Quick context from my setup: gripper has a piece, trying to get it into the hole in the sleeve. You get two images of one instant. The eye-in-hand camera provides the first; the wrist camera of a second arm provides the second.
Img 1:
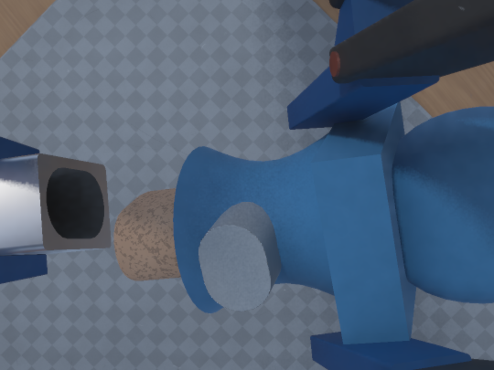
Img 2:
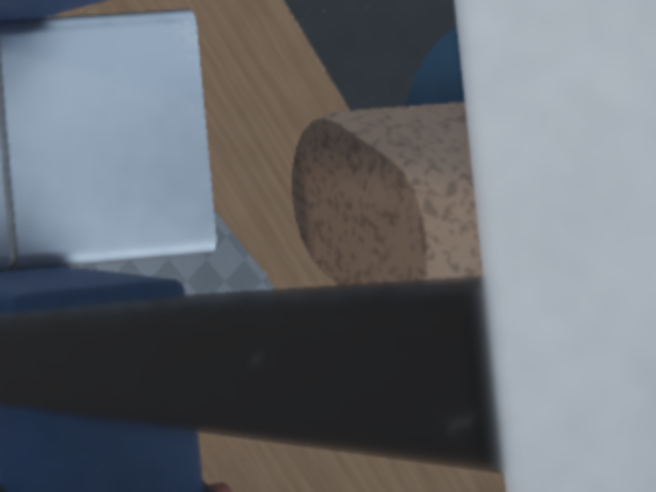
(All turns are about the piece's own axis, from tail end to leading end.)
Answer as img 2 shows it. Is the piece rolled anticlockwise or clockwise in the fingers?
clockwise

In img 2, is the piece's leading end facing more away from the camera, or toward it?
toward

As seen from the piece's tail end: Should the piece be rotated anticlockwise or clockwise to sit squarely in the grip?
clockwise
